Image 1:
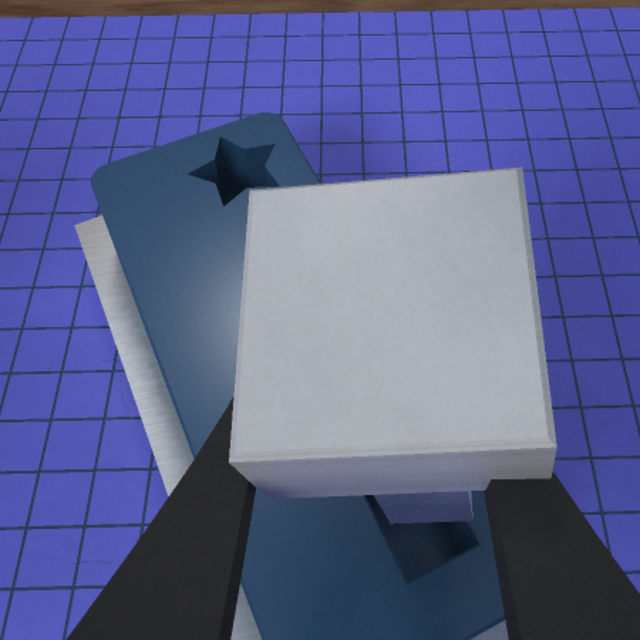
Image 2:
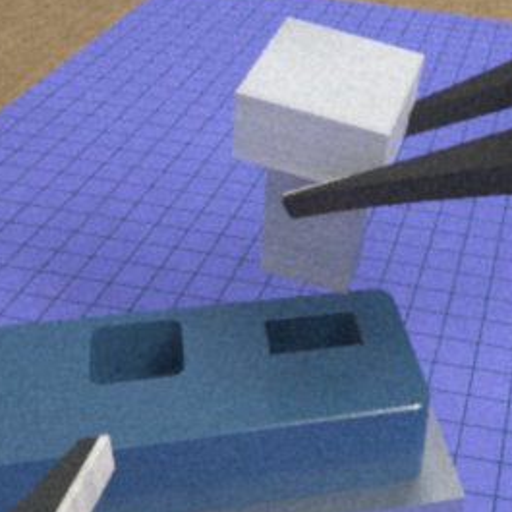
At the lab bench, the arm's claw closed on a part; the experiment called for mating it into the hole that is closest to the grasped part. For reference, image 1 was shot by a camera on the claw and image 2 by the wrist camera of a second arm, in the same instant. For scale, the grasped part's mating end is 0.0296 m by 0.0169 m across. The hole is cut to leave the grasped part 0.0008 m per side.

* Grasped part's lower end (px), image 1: (428, 449)
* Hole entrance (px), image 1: (411, 499)
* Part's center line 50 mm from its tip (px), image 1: (404, 367)
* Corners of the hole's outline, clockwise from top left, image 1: (347, 459), (415, 427), (479, 542), (407, 580)
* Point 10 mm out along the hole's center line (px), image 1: (413, 483)
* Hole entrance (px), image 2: (313, 331)
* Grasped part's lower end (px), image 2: (311, 265)
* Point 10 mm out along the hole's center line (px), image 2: (313, 308)
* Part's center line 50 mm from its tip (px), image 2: (326, 144)
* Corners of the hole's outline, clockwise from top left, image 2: (264, 319), (352, 310), (363, 343), (271, 353)
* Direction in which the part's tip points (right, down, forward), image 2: [-0.18, 0.69, 0.70]
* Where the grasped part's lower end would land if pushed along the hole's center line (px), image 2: (311, 325)
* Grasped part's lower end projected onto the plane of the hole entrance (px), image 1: (422, 493)
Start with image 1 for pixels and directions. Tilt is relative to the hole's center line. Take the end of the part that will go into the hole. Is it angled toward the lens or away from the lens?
Away from the lens
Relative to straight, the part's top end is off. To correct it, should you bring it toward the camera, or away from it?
away
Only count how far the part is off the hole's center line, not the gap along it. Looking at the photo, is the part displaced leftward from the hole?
No
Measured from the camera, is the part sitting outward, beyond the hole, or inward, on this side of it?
Outward
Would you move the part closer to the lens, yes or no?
Yes
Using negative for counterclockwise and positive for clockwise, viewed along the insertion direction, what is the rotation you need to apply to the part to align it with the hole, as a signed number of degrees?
-26°
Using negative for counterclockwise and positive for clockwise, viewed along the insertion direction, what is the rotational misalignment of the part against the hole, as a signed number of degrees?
+26°
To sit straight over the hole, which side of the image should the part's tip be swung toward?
Left
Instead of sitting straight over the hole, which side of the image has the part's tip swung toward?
Right
